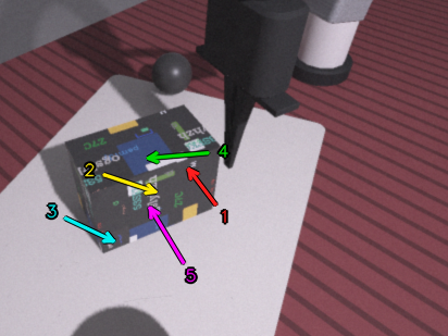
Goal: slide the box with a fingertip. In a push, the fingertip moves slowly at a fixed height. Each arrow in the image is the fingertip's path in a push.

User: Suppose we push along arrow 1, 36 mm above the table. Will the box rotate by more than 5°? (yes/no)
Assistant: yes

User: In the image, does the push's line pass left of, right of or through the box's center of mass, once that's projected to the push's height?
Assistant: Right of it

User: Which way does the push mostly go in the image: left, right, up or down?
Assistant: up
